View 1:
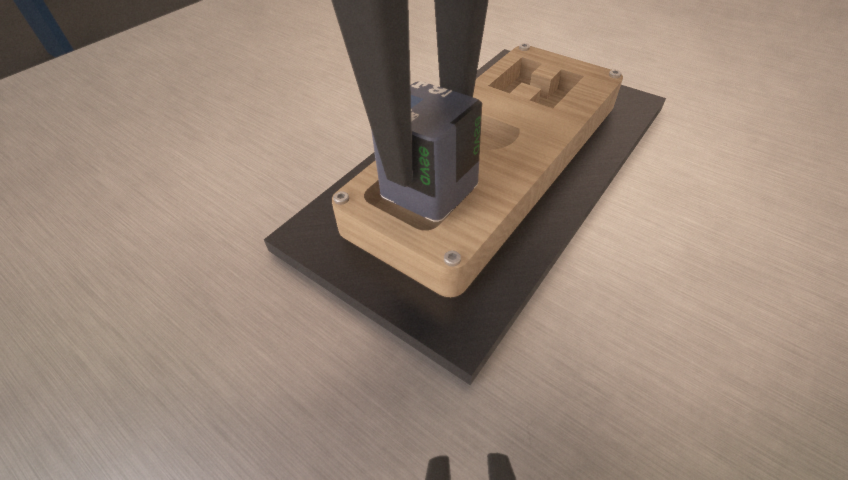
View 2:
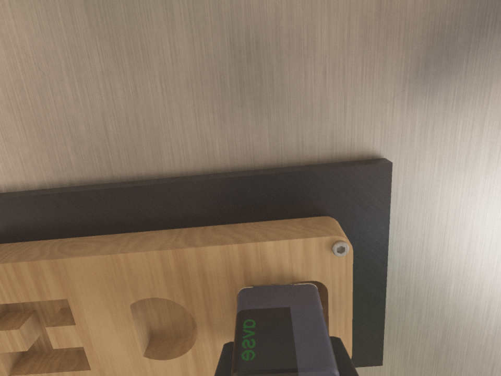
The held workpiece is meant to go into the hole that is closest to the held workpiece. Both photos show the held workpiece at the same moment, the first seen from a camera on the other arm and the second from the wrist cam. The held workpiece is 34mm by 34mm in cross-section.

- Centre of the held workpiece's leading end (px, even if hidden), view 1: [429, 189]
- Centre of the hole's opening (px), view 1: [419, 189]
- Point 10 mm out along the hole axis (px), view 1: [418, 173]
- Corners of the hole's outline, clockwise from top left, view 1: [357, 197], [411, 151], [480, 182], [429, 235]
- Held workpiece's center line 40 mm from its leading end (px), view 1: [426, 110]
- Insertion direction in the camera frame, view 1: [0.02, 0.66, 0.75]
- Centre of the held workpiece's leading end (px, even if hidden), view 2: [279, 315]
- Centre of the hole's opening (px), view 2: [284, 320]
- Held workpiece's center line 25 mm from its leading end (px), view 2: [283, 364]
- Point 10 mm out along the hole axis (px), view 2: [286, 337]
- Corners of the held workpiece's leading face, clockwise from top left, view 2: [239, 287], [315, 283], [316, 340], [246, 344]
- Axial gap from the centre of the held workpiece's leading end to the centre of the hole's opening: 1.3 mm
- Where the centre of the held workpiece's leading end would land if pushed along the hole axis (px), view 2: [279, 313]
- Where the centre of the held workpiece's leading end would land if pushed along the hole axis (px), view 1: [429, 191]
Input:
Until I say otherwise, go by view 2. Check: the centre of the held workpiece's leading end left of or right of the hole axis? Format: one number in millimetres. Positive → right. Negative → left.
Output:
-1.7
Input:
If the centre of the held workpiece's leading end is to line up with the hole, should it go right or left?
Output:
Right
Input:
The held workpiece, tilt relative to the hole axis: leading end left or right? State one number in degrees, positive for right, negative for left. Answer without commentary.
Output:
1.6
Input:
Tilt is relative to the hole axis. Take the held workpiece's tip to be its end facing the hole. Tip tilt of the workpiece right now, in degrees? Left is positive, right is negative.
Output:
-1.6°
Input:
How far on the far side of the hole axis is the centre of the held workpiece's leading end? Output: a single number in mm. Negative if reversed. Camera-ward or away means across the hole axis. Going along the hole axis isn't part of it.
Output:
-4.5
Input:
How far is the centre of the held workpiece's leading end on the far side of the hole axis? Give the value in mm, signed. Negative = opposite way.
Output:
-4.5
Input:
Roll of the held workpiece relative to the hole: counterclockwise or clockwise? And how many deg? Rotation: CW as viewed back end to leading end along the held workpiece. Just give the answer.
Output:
0.0°
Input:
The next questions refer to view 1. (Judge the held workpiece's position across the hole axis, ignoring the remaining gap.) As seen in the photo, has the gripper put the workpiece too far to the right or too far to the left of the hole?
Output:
It has put it too far to the right.
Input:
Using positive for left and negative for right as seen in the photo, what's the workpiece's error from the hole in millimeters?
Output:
-4.7 mm
